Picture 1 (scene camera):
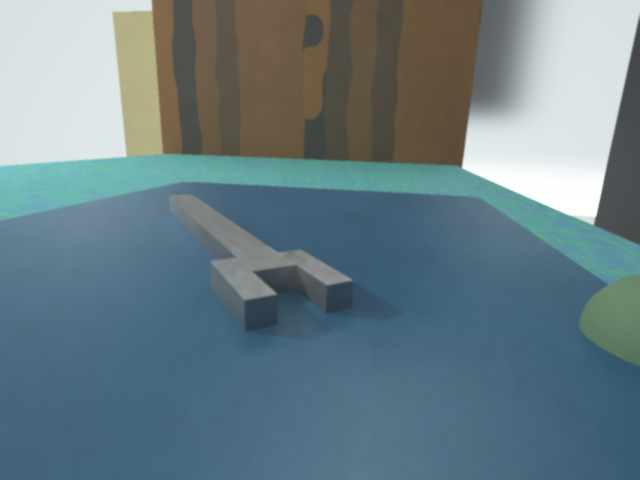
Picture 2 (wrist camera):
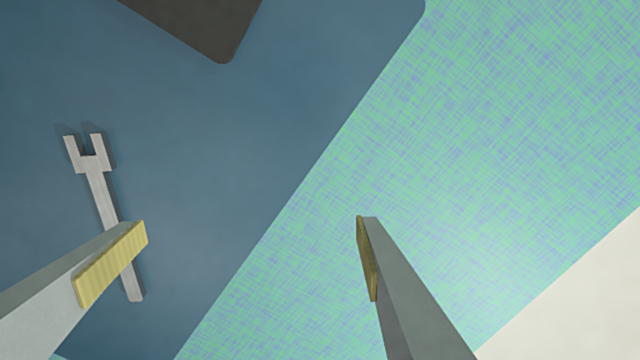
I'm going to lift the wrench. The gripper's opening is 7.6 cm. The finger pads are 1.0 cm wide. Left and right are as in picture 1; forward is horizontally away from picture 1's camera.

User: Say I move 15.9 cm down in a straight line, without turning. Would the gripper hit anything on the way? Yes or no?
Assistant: No
